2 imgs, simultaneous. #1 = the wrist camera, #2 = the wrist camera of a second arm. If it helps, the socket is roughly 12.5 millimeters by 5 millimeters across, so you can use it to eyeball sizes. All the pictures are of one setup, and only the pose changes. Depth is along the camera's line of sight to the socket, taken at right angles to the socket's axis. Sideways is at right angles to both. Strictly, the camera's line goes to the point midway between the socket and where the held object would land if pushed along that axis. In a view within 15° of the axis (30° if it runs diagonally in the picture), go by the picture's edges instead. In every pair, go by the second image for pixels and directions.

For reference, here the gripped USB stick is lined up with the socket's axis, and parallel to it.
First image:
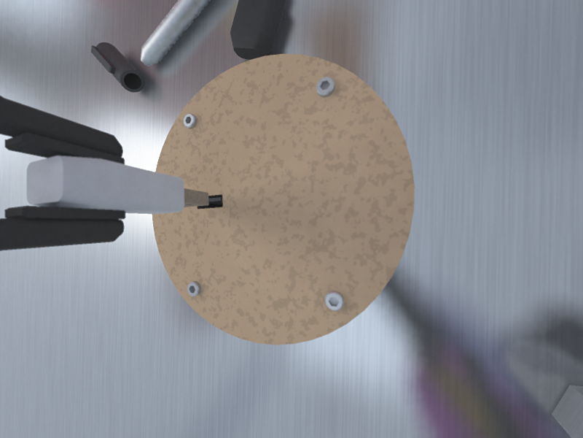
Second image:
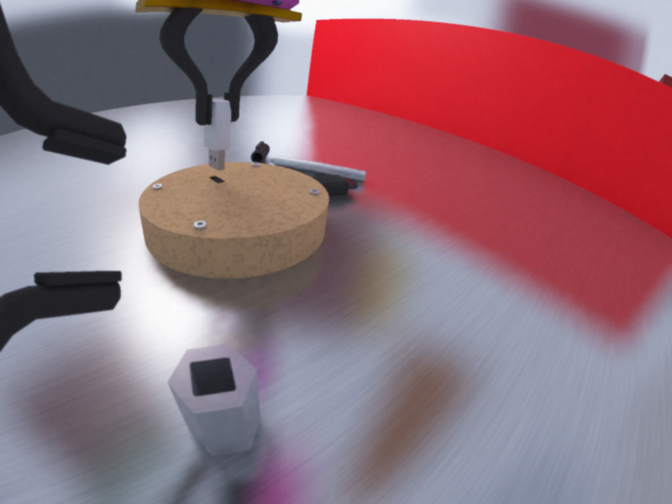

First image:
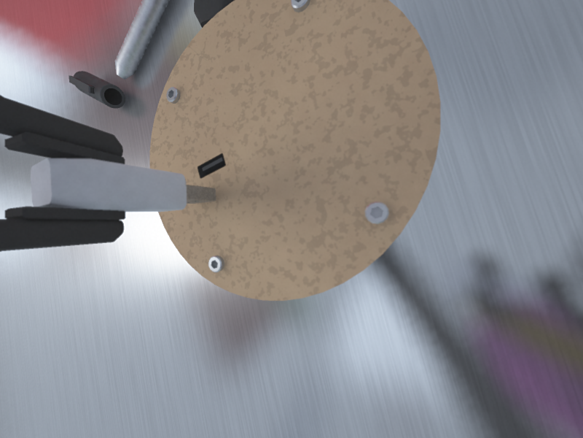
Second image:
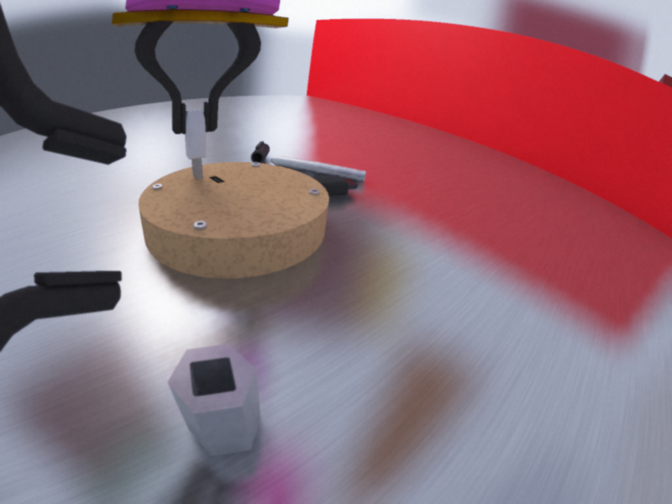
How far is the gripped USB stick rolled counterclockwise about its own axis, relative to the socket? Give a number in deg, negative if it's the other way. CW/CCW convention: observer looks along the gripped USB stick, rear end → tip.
-16

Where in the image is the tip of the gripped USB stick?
(197, 177)

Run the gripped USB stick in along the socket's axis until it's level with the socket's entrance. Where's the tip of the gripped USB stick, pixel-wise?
(198, 181)

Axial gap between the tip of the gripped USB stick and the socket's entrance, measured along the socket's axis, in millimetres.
2 mm

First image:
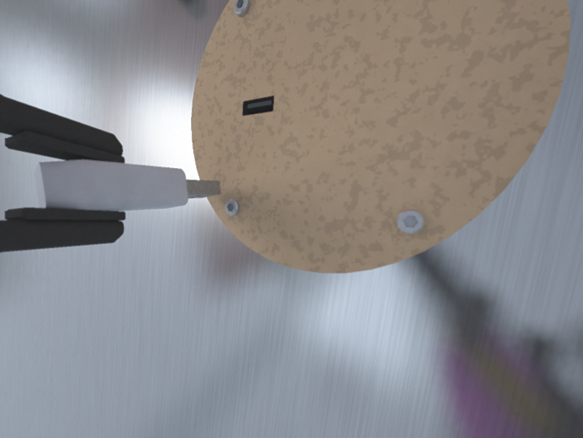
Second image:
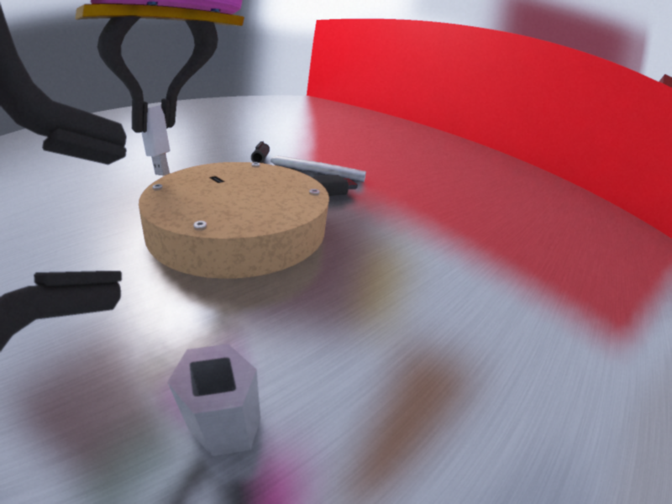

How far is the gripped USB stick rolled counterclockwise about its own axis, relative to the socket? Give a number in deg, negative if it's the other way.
8

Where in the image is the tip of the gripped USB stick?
(162, 174)

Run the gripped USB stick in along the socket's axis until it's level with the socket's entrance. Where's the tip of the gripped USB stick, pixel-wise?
(163, 183)

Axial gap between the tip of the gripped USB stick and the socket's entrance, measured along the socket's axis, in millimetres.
5 mm
